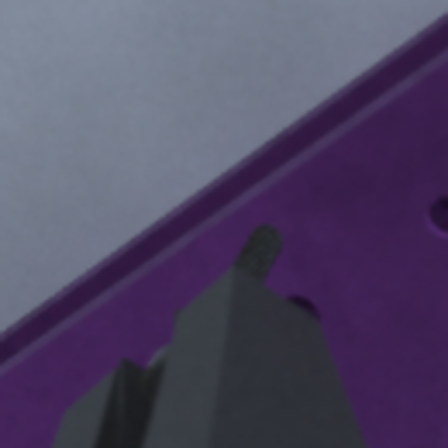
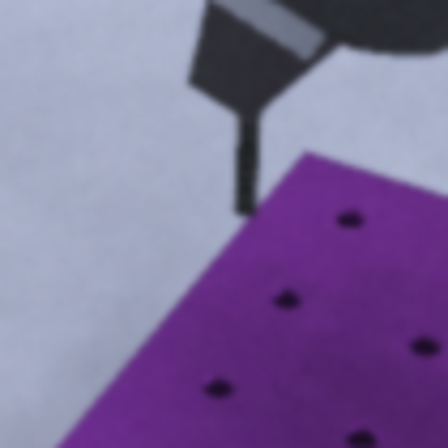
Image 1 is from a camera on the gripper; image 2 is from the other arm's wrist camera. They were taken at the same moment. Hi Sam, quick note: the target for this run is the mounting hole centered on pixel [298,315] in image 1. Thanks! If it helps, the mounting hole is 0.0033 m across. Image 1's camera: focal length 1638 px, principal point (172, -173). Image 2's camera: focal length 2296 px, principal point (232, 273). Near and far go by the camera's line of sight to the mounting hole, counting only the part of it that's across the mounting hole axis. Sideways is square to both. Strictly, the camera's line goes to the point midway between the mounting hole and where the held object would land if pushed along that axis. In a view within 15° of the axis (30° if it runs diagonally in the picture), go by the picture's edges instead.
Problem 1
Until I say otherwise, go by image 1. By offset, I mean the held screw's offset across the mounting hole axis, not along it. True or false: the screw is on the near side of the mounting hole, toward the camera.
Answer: True
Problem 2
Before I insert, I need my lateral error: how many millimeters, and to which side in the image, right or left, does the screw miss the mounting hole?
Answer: 5.5 mm, left
